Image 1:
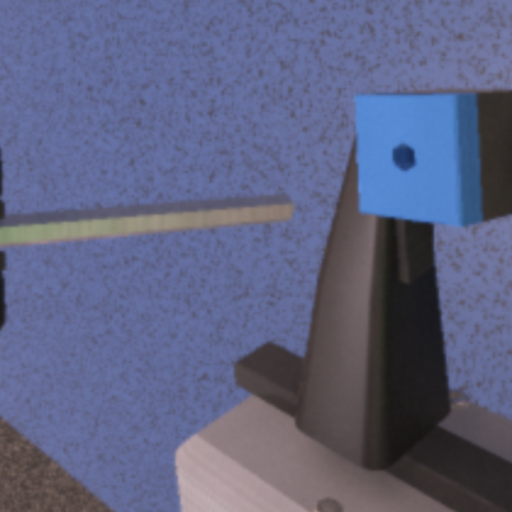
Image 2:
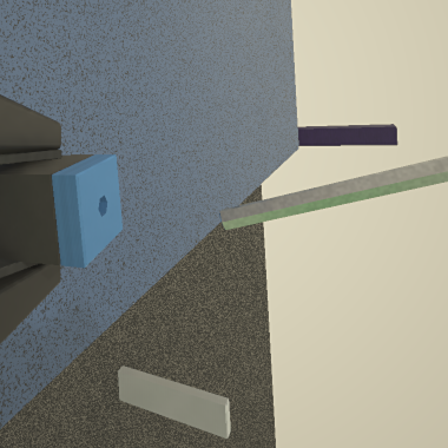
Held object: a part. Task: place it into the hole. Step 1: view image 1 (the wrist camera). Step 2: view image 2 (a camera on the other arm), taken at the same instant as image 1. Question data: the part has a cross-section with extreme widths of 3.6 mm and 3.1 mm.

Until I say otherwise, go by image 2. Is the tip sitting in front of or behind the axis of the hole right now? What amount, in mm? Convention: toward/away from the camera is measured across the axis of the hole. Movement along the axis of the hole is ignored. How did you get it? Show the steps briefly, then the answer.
Image 2: tip at (222, 220), hole at (103, 205)
Image 1: tip at (288, 207), hole at (403, 157)
Let g be the gap along the axis, d the offset away from image 2's camera, and s the offset downward in image 2
s ≈ 1.6 mm
In image 2 it looks 20.4 mm out along the axis: 0.9 g + 0.43 d = 20.4
In image 1 it looks 4.1 mm across the axis (down is positive): -0.86 d + 0.51 s = 4.1
Solving: g = 24.5 mm, d = -3.8 mm
Final answer: in front, 3.8 mm
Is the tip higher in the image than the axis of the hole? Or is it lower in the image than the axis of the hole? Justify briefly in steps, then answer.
Tip at (222, 220), hole at (103, 205)
Gap along the axis ≈ 24.4 mm
Pushed straight in, it lands at (93, 213)
Its miss has a component of 8.3 px toward the bottom of the picture
Scale that way ≈ 5.23 px/mm
Offset = 8.3 / 5.23 = 1.6 mm
Final answer: lower
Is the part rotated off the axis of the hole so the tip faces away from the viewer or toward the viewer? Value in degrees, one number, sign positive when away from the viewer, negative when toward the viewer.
4
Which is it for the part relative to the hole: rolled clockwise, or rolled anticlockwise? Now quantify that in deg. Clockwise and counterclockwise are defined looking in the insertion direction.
clockwise, 7°
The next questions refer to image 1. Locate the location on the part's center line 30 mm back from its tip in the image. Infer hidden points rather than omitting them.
(56, 226)
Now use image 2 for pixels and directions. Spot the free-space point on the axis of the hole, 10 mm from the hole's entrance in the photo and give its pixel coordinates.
(150, 207)
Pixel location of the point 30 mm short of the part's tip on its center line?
(422, 174)
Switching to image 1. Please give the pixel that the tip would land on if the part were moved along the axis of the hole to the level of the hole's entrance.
(405, 186)
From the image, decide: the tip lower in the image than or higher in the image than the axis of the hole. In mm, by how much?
lower, 4.1 mm
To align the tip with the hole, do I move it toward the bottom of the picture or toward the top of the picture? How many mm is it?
up, 4.1 mm
